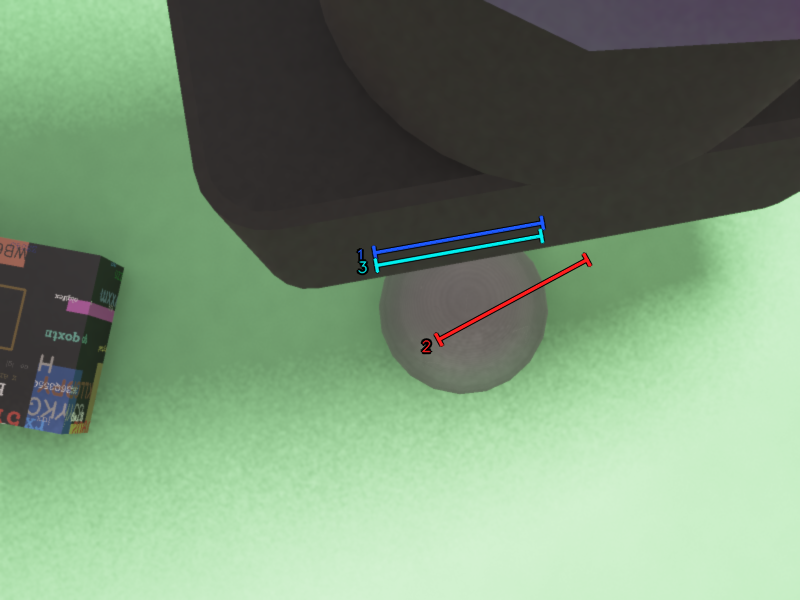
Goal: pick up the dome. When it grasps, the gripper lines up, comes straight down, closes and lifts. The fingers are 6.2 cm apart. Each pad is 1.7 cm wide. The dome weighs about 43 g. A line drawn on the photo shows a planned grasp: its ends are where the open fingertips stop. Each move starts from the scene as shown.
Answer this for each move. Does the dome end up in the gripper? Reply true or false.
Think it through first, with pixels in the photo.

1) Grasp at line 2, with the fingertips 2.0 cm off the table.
Open fingertips: (438, 339) and (586, 259)
Way in: a finger hits the dome at (431, 324).
Answer: false

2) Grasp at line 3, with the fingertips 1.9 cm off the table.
Open fingertips: (376, 265) and (541, 235)
Way in: clear.
The fingers overlap it by 1.1 cm from their tips.
They meet a corner or a slope.
That's too steep for friction to hold.
Answer: false
